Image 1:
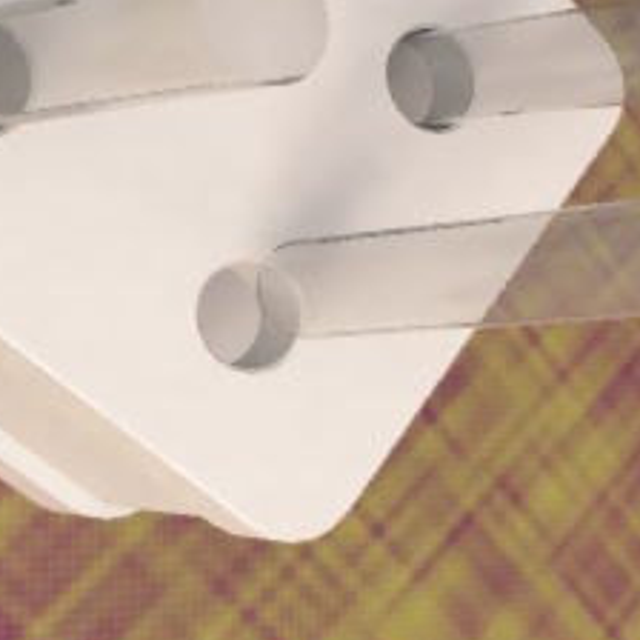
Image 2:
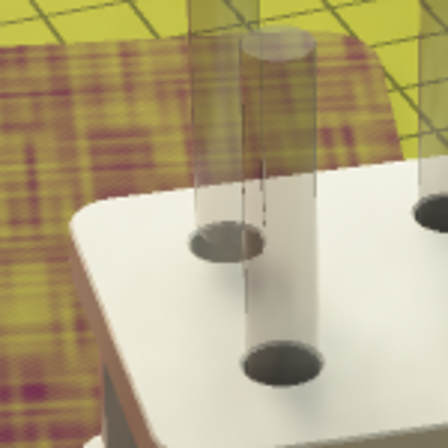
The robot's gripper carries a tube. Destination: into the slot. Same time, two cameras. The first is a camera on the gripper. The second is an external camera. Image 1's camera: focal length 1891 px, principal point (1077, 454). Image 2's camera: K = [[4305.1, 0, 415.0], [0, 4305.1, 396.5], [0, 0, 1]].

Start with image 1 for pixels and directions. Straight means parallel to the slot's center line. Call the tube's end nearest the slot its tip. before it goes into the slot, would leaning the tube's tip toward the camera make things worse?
yes

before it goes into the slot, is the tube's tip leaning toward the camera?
yes

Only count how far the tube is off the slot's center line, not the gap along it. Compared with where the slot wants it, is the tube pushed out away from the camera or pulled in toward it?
Pushed out

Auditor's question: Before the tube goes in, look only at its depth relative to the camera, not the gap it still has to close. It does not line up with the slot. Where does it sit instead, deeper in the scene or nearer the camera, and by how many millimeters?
Deeper in the scene, 2 mm

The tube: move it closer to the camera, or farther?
Closer

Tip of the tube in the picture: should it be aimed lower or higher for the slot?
higher

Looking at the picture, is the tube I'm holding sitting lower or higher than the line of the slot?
higher

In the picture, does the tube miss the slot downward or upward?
It misses upward in the picture.

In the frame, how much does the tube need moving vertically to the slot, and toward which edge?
2 mm, toward the bottom edge
